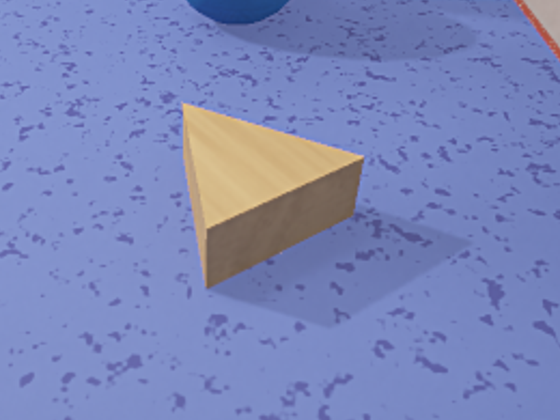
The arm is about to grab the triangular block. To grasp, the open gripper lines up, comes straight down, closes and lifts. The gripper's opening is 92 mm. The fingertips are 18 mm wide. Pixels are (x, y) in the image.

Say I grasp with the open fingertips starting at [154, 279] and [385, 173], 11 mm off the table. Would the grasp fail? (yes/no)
no
